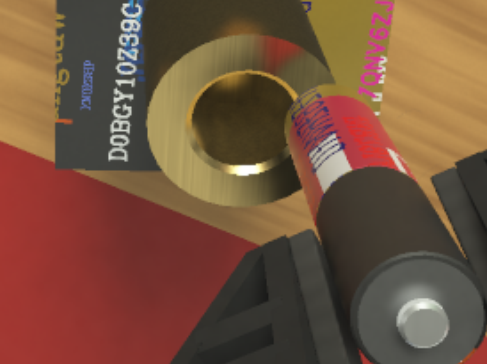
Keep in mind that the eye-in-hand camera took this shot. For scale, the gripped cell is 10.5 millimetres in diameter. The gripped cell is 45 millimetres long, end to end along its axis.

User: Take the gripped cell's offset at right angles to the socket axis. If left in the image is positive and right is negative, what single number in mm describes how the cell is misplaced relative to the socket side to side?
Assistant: -9.5 mm
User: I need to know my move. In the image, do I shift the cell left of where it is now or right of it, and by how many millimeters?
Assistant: Left of it, 9.5 mm
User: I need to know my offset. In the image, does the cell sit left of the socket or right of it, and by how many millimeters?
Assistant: Right of it, 9.5 mm
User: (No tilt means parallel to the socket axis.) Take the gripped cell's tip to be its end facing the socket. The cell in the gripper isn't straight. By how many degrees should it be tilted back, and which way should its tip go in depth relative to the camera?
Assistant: 11°, tip toward the camera
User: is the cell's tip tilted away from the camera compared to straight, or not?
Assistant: yes
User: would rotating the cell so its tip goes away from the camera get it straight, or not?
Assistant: no
